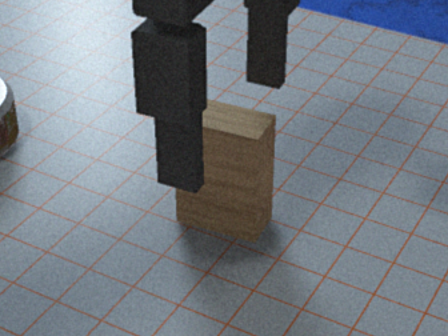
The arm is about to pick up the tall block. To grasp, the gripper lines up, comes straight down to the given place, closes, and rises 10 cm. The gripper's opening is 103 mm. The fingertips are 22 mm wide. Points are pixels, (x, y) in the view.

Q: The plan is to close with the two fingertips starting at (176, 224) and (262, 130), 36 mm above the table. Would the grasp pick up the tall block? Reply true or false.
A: true
